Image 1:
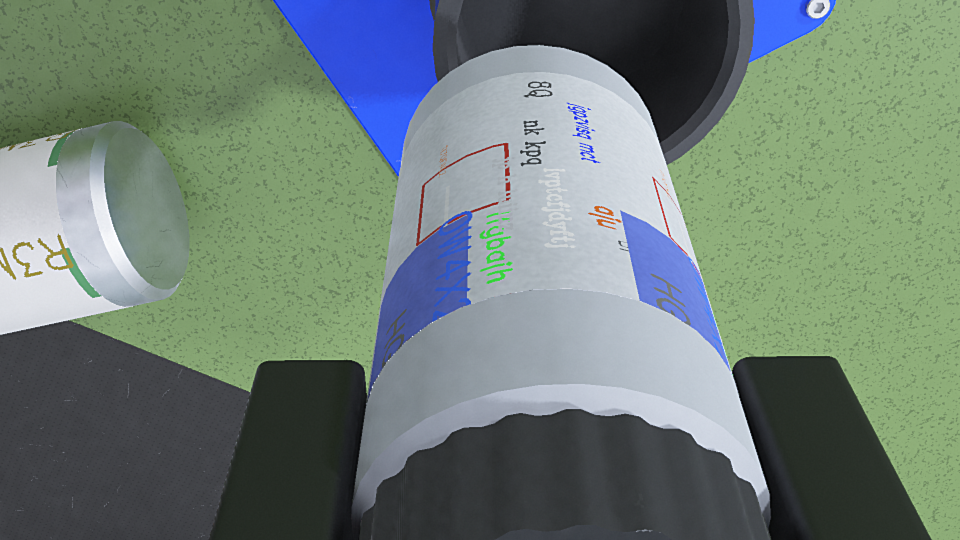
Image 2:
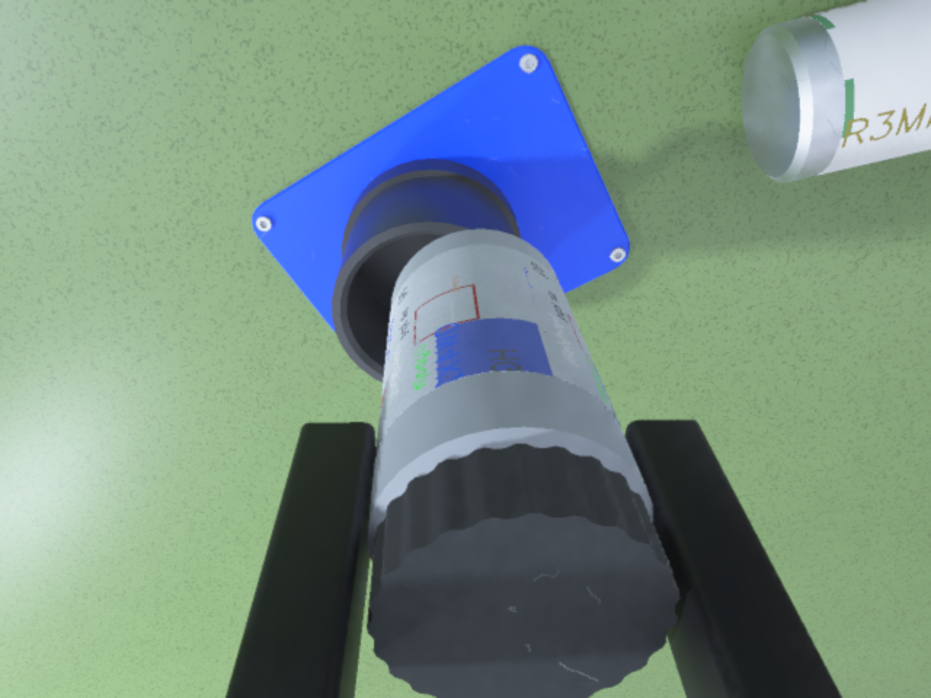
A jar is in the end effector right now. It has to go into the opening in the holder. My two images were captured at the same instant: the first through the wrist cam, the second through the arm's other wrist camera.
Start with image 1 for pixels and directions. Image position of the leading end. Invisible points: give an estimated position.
[529, 159]
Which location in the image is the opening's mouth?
[592, 48]
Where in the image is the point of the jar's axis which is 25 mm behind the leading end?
[536, 247]
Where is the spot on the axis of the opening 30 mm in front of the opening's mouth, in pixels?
[617, 123]
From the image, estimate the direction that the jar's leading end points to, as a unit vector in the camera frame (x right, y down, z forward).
[0.00, -0.59, 0.80]
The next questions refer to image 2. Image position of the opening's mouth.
[430, 315]
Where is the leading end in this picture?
[476, 306]
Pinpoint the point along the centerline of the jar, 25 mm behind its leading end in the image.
[484, 360]
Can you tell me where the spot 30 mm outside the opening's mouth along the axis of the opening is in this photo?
[429, 378]
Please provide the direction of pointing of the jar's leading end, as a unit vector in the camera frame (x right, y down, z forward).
[-0.04, -0.52, 0.85]
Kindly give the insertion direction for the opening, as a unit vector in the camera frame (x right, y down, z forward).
[-0.02, -0.56, 0.83]
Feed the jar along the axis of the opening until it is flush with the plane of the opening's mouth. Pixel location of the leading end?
[473, 275]
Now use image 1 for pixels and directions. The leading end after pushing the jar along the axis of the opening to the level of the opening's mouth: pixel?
[523, 114]
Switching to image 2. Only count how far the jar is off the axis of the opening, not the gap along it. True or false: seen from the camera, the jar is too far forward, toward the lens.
True
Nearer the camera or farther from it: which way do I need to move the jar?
Farther from it.
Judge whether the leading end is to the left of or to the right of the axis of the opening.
right
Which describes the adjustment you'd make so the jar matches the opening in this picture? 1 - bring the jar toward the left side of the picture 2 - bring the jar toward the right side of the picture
1
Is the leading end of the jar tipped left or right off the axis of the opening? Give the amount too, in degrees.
left, 1°
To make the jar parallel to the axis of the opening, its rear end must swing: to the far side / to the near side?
far side
